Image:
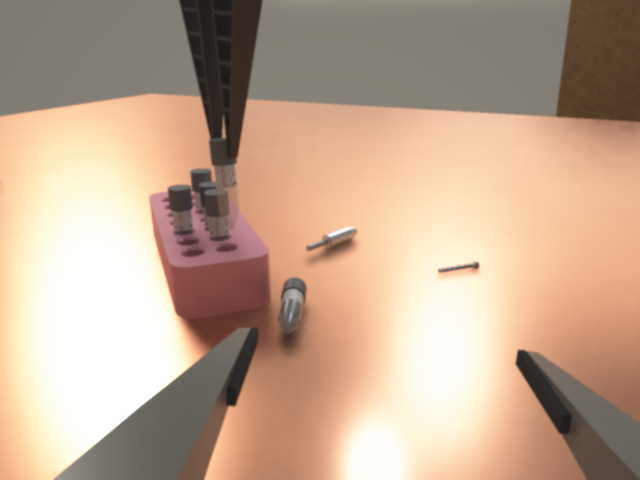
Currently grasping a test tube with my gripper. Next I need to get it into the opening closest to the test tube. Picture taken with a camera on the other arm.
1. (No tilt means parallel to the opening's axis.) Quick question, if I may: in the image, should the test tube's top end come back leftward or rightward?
It should come back 2° rightward.
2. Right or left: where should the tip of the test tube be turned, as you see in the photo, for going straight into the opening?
left
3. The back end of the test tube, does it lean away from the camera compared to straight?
Yes
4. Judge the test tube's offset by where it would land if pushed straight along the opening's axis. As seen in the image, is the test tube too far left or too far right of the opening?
Too far right
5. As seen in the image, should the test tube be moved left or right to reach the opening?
Left
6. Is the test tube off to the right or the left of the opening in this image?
The right
